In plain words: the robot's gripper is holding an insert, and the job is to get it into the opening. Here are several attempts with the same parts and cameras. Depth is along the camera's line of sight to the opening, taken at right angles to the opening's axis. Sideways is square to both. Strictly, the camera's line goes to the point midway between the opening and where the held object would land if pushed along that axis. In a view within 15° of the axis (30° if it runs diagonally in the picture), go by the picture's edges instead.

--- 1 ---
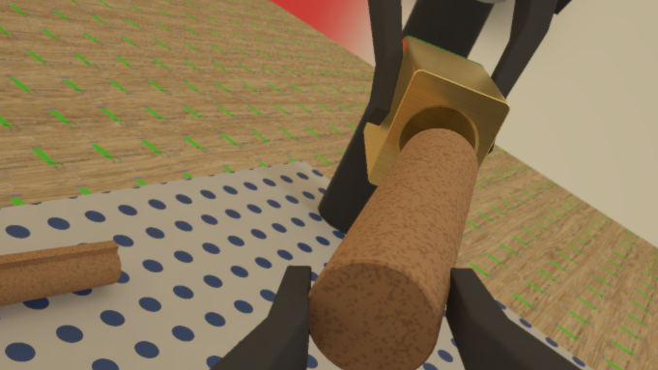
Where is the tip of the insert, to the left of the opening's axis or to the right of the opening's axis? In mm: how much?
left, 2 mm

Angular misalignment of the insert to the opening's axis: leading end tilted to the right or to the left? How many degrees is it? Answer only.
right, 11°
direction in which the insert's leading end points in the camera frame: [0.22, -0.37, 0.90]

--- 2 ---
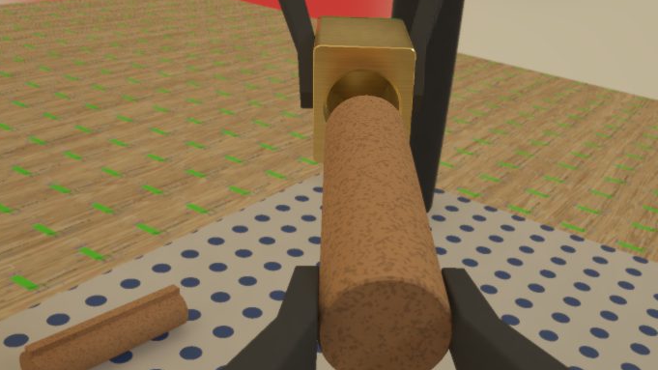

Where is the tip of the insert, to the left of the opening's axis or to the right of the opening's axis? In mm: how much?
0 mm

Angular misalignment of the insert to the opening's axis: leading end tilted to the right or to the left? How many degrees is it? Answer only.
0°
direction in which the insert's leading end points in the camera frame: [-0.04, -0.49, 0.87]

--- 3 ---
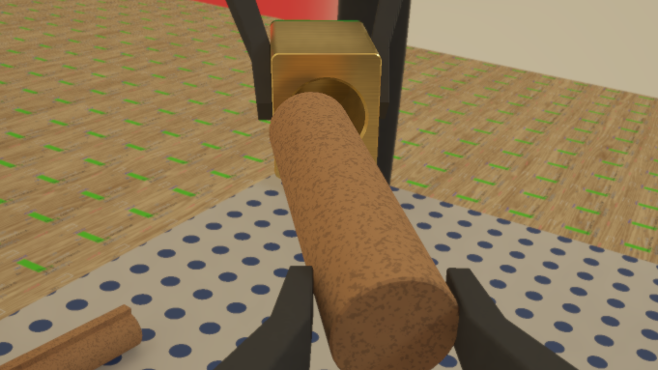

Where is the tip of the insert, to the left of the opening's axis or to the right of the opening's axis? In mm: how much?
left, 6 mm

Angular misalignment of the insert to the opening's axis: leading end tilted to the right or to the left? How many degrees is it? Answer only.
left, 6°
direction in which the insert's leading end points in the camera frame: [-0.23, -0.50, 0.84]

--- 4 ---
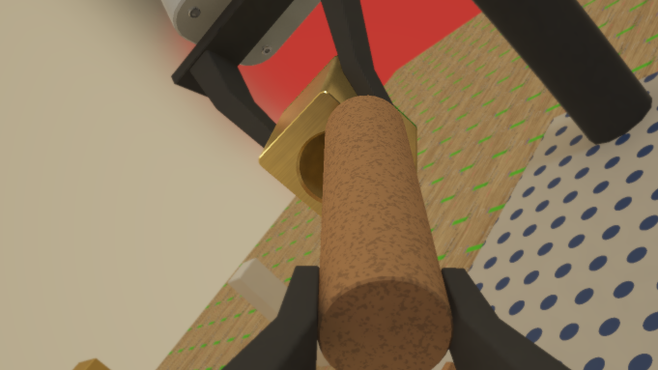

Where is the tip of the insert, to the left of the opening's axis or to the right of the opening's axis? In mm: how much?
right, 6 mm

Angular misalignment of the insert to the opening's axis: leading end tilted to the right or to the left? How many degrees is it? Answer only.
left, 6°
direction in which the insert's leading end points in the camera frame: [-0.04, -0.49, 0.87]

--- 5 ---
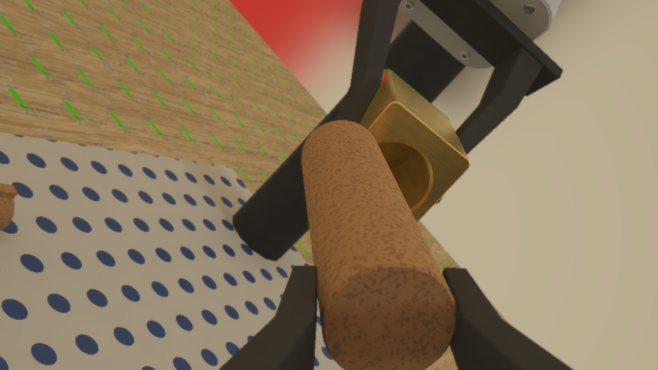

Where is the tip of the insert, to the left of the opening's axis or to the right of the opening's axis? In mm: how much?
left, 16 mm

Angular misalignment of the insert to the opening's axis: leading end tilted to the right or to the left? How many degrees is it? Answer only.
left, 5°
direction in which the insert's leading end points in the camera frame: [-0.12, -0.40, 0.91]

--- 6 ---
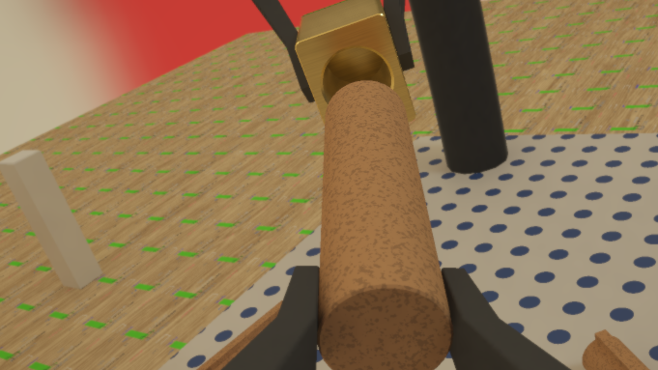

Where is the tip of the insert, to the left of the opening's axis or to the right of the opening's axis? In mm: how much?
right, 2 mm

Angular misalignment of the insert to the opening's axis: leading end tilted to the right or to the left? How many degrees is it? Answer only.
0°
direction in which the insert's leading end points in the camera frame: [-0.03, -0.54, 0.84]

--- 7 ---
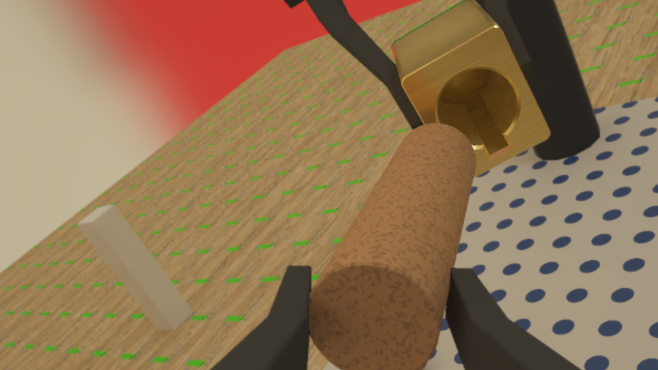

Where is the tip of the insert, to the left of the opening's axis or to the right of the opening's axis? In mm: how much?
left, 19 mm

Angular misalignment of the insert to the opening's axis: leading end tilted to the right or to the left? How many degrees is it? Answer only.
right, 10°
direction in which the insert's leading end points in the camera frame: [0.21, -0.39, 0.90]

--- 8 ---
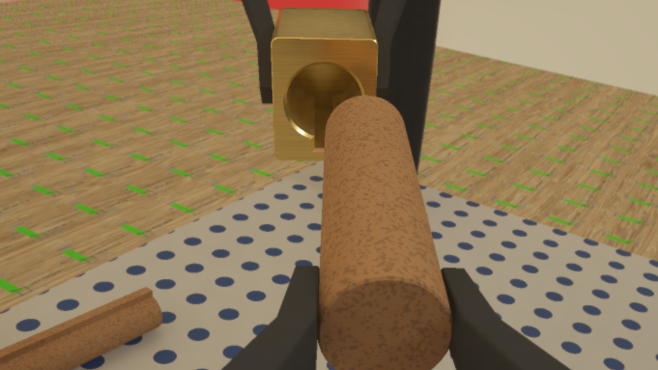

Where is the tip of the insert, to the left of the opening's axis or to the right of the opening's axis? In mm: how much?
right, 13 mm

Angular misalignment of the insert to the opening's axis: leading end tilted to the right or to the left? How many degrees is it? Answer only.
right, 1°
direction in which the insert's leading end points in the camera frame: [-0.04, -0.49, 0.87]
